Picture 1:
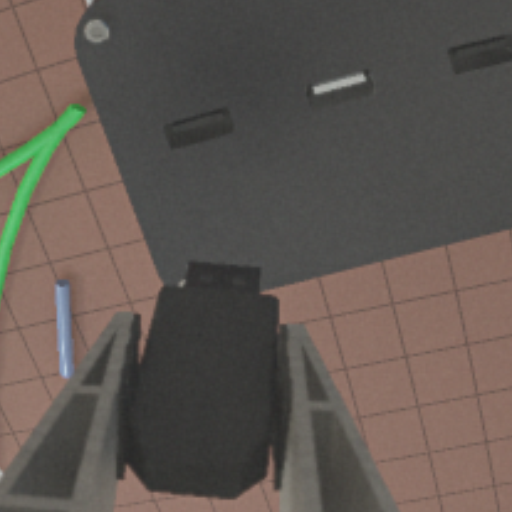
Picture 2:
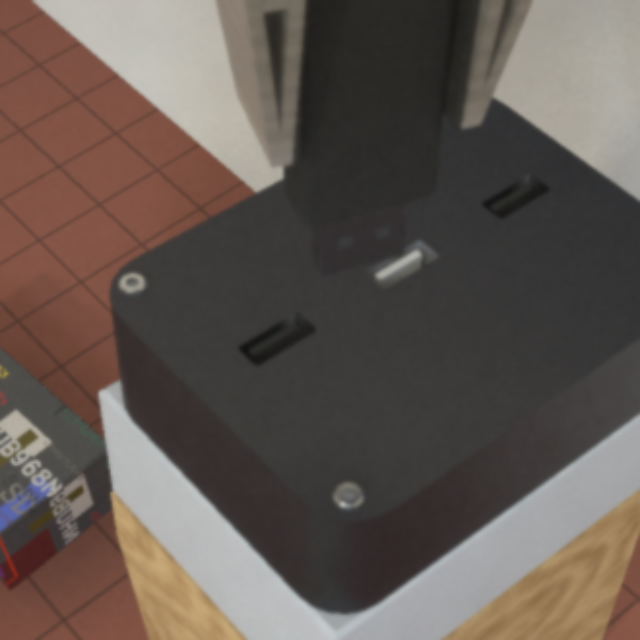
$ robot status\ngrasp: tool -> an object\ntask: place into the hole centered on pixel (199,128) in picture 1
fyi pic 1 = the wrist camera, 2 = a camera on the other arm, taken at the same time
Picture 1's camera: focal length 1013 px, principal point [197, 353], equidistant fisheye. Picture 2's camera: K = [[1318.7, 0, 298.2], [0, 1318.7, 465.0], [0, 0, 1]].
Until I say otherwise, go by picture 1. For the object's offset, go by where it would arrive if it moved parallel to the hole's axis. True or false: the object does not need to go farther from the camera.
True
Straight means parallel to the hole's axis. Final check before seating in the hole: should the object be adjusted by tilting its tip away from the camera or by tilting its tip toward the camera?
It should be adjusted by tilting its tip 2° away from the camera.
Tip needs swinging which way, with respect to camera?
Away from the camera.
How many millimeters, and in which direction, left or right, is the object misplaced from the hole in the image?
7 mm, right
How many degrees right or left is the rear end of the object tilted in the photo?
3° left.
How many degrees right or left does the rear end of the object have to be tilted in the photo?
3° right.
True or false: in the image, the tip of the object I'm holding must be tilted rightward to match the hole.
False
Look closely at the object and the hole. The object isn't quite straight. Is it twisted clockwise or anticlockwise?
clockwise
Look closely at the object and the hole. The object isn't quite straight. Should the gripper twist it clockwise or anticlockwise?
anticlockwise
